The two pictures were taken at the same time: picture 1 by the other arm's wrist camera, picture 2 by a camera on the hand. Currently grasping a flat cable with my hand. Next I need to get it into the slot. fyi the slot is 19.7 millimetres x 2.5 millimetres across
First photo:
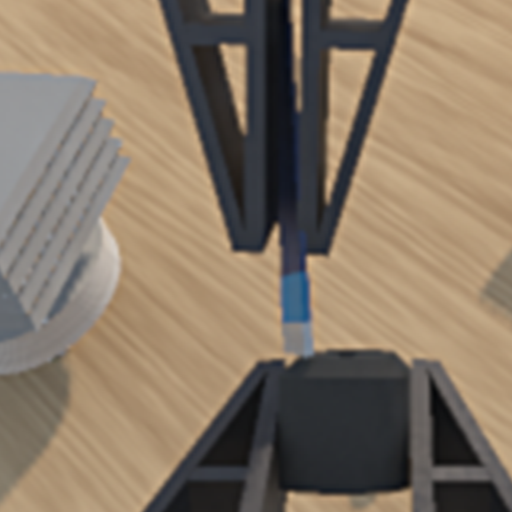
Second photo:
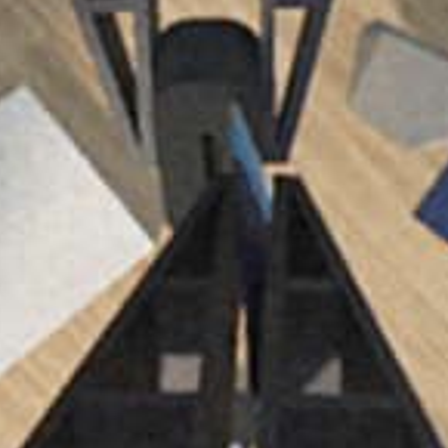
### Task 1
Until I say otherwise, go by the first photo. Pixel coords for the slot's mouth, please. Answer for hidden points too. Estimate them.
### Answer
(344, 353)

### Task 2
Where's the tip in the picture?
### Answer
(297, 353)

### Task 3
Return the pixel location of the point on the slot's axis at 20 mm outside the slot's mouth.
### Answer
(345, 203)

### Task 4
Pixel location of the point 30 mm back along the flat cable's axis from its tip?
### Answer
(284, 117)

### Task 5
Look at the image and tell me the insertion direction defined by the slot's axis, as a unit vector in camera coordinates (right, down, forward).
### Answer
[0.00, 1.00, -0.02]

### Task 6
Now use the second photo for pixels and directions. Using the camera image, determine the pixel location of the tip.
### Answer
(249, 142)

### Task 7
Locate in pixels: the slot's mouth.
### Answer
(214, 176)

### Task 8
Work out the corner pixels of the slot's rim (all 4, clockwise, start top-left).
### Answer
(202, 134), (219, 133), (225, 214), (209, 215)

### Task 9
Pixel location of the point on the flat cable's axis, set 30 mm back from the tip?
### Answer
(262, 316)

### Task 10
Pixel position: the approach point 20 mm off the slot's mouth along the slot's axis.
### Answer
(211, 286)

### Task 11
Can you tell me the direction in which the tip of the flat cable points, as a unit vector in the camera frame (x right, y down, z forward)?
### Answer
[-0.08, -0.72, 0.69]

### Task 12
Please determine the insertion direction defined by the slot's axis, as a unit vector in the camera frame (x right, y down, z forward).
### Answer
[-0.02, -0.73, 0.68]

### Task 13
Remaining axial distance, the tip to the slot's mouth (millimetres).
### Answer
0.3 mm

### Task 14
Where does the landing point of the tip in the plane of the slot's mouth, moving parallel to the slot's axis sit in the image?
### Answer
(249, 141)

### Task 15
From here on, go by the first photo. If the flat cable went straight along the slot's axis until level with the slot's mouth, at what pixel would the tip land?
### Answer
(297, 355)

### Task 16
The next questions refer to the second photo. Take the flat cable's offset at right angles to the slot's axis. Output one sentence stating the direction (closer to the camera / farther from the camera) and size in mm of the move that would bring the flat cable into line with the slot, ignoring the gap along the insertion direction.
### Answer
Move it 8.3 mm farther from the camera.

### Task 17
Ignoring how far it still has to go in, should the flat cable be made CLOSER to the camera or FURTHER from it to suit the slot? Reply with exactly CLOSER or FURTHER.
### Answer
FURTHER

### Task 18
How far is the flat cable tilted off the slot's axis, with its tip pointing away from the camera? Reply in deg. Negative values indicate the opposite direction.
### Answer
0

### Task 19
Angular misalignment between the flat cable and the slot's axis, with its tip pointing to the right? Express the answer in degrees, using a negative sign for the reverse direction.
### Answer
-3

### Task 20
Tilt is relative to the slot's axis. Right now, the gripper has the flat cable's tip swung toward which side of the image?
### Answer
Left

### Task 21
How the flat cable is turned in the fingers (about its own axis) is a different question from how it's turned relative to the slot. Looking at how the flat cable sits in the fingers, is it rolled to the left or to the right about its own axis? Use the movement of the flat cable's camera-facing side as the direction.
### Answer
Left

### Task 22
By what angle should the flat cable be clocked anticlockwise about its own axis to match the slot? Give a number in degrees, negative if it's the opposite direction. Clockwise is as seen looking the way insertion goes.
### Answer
-13

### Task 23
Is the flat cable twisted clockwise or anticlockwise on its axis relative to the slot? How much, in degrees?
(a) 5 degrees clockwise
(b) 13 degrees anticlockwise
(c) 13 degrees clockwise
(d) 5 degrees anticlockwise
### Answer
b

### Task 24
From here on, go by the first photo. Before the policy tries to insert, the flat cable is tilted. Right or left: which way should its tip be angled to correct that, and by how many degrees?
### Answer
Left, 3 degrees

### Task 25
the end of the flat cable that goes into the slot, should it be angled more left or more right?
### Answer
left
